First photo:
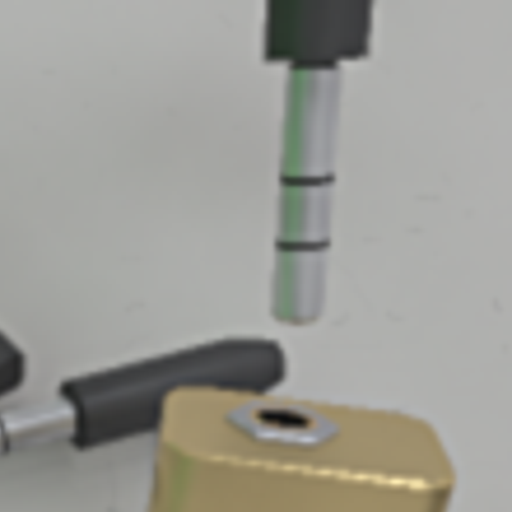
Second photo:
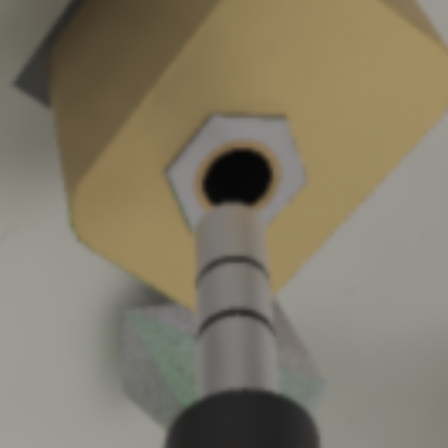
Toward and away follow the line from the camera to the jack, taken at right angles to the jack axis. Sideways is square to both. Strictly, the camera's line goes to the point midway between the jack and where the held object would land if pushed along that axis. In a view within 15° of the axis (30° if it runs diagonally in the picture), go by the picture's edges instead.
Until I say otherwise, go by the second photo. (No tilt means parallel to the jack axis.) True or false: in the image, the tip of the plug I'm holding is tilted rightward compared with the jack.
True
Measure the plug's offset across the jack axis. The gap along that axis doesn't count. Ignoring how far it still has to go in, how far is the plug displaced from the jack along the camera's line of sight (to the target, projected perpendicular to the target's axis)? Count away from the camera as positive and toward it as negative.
-2 mm
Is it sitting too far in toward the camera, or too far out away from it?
Too far in toward the camera
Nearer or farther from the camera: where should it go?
farther
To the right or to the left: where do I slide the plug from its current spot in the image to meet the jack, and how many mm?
To the right, 2 mm
